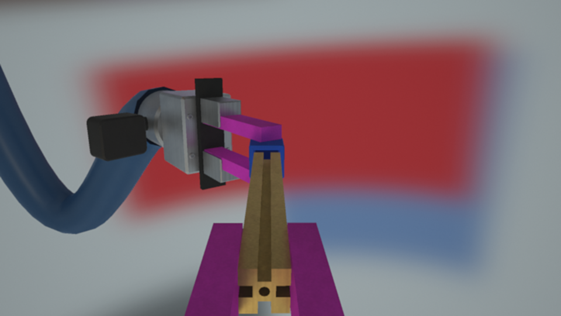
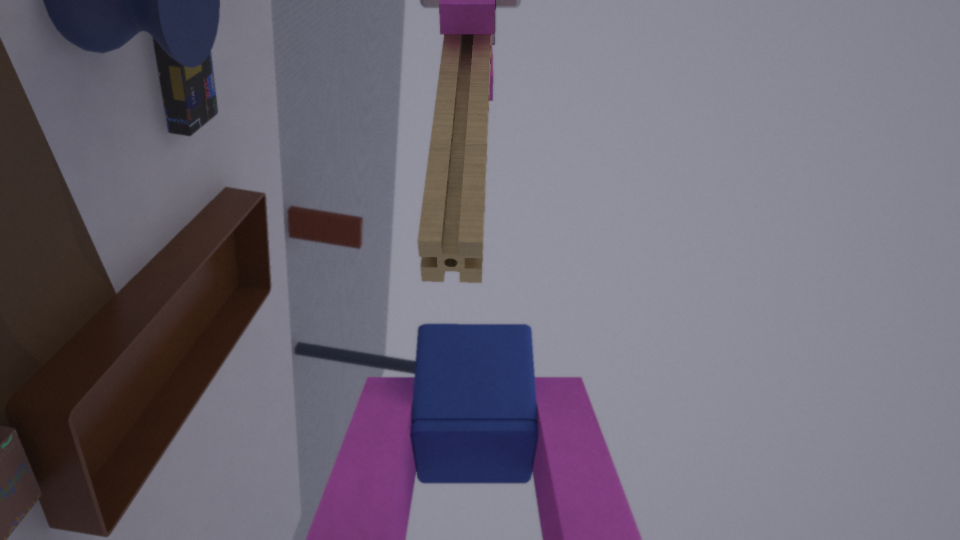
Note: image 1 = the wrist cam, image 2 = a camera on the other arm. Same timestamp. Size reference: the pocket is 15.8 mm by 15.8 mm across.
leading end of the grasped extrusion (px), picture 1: [267, 164]
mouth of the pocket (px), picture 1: [266, 162]
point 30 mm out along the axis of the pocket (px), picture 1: [266, 176]
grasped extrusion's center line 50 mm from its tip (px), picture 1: [266, 199]
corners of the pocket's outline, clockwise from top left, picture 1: [254, 150], [279, 150], [278, 173], [254, 173]
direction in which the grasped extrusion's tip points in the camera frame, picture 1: [-0.03, -0.30, 0.95]
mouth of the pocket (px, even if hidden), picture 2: [474, 353]
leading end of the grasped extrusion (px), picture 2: [450, 262]
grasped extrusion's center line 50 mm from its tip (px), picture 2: [461, 131]
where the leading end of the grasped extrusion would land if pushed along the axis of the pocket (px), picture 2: [447, 353]
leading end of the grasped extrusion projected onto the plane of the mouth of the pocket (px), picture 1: [266, 153]
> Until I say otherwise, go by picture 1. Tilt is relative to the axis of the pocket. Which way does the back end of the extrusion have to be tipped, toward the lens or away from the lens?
Toward the lens
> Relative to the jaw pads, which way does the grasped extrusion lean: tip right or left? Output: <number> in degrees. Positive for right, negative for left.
0.6
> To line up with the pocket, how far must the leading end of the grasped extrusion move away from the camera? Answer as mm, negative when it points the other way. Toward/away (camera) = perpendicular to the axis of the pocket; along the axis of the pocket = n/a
5.8
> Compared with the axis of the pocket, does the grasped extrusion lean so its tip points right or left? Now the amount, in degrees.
right, 0.6°
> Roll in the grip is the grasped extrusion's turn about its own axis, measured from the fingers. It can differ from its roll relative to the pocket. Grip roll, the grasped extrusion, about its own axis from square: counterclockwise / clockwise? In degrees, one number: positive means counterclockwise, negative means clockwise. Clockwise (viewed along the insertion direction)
0.0
